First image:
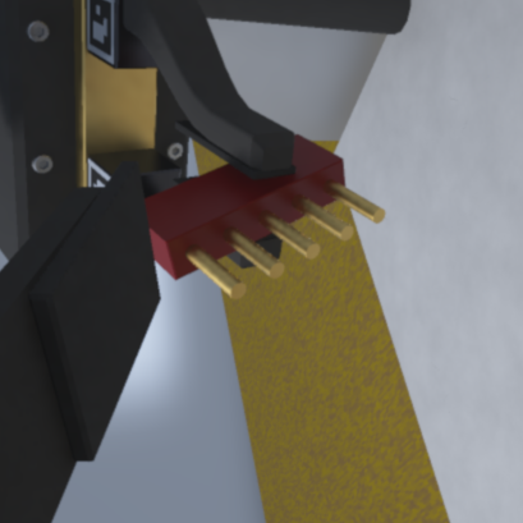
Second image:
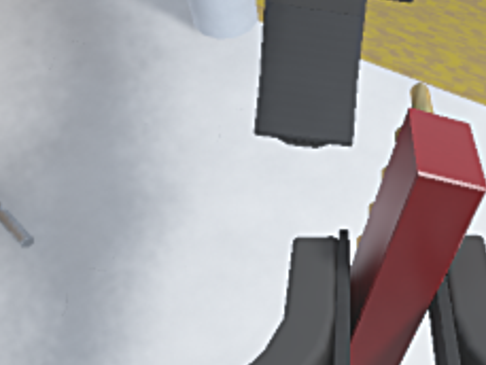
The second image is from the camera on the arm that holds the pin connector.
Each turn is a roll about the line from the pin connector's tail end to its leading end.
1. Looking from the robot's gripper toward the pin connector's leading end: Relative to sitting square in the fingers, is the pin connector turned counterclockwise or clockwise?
clockwise

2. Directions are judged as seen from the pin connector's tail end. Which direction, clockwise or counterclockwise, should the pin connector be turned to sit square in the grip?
counterclockwise

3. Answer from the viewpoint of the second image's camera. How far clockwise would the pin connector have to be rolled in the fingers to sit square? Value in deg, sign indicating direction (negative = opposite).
-16.4

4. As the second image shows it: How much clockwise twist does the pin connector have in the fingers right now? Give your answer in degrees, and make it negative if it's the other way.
+16.4
